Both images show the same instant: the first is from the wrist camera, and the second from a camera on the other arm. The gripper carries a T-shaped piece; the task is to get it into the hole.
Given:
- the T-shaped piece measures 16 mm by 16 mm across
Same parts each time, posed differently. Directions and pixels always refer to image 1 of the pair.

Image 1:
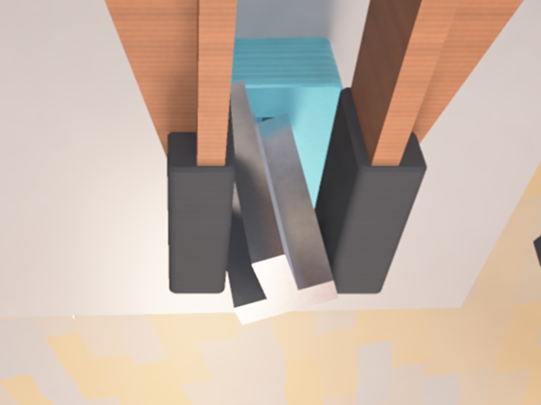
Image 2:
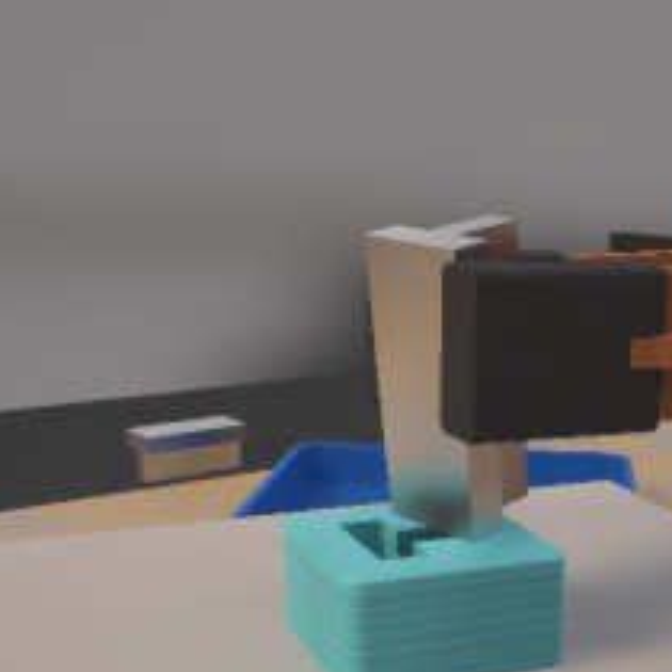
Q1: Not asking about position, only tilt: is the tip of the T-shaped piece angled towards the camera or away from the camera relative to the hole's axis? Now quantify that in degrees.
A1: Towards, 8 degrees
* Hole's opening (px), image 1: (254, 155)

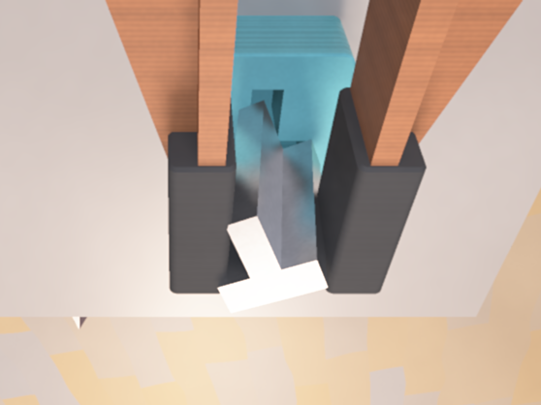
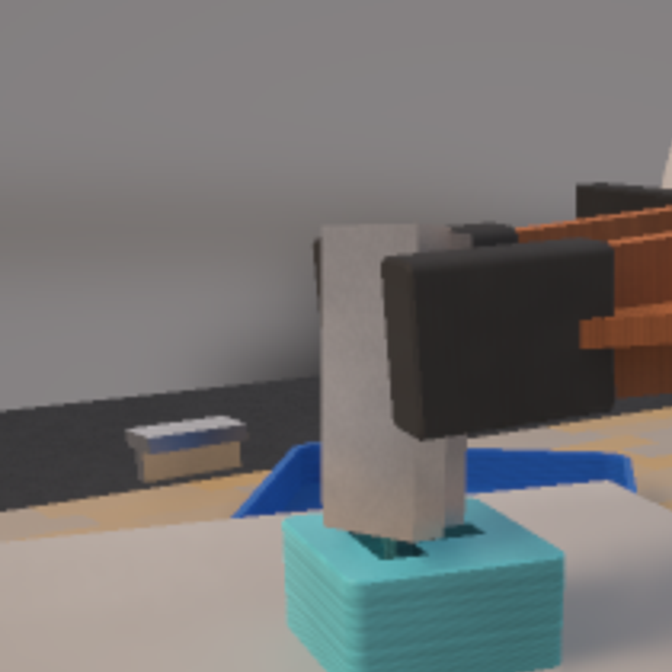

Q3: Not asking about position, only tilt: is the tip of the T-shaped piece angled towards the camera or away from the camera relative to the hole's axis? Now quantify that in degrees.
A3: Away, 5 degrees
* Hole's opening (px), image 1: (263, 131)

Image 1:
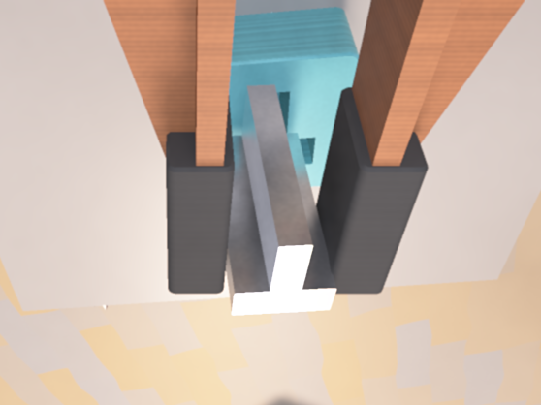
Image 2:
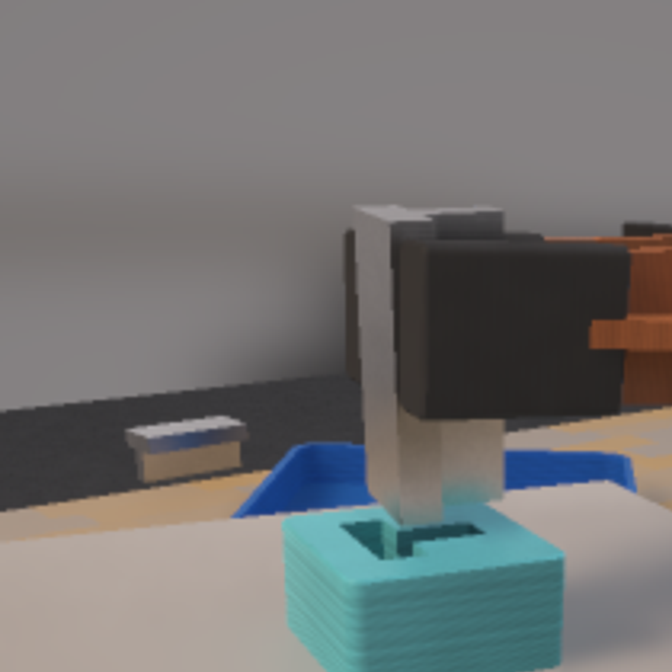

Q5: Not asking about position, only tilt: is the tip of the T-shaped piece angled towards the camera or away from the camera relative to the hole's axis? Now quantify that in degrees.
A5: Towards, 3 degrees
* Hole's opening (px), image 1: (272, 131)

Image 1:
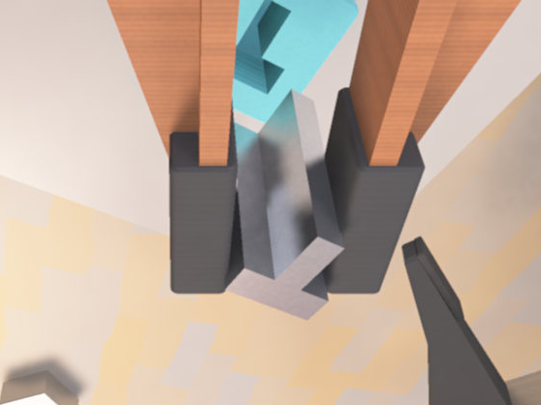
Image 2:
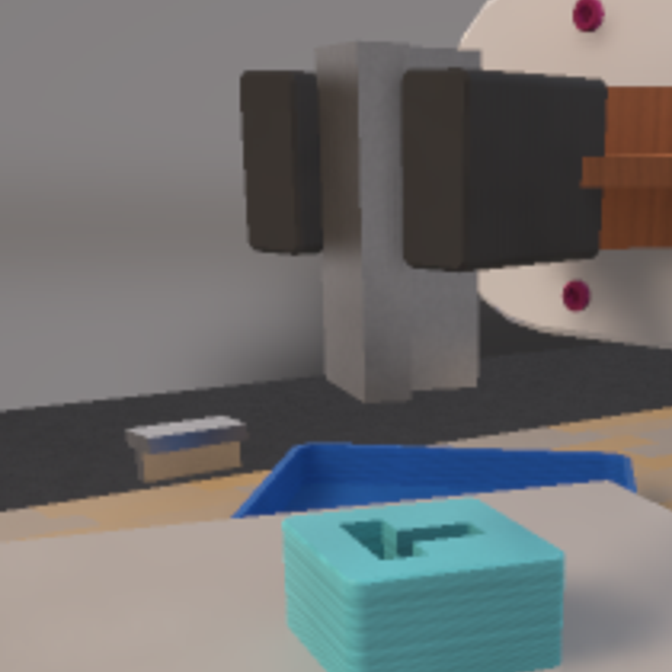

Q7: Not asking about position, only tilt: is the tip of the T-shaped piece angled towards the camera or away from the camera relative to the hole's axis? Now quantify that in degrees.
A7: 0 degrees
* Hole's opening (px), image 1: (254, 42)

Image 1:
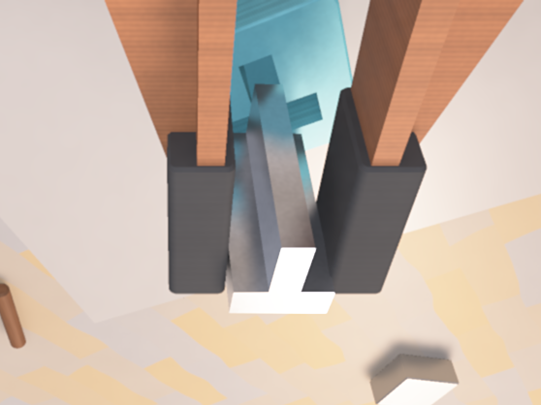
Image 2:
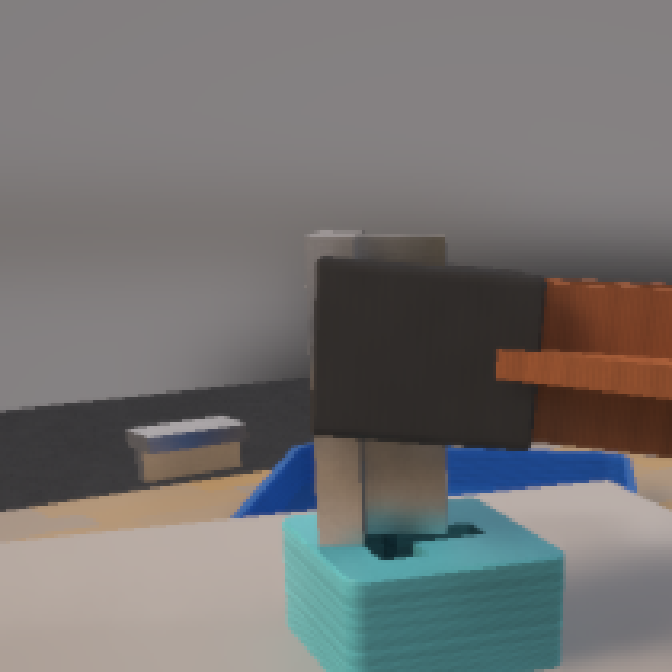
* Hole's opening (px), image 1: (267, 100)

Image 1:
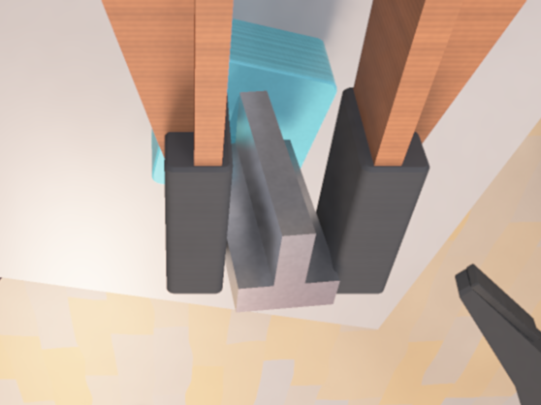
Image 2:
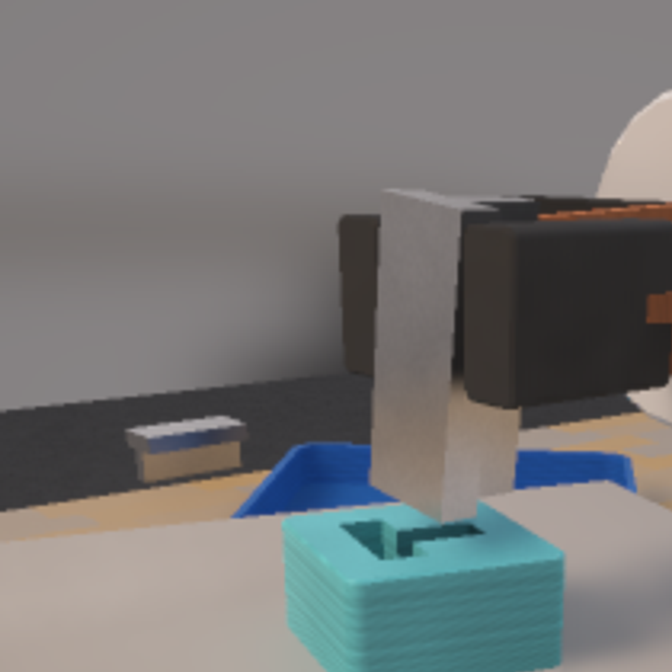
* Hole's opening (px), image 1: (239, 137)
